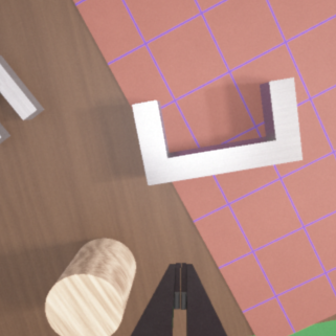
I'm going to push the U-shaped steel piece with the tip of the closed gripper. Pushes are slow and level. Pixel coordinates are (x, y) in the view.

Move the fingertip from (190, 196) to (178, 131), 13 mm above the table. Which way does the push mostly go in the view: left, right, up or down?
up

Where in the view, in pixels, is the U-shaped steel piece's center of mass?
(218, 142)

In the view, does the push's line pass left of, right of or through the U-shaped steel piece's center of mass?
Left of it

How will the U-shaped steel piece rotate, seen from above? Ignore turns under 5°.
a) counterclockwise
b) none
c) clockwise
c
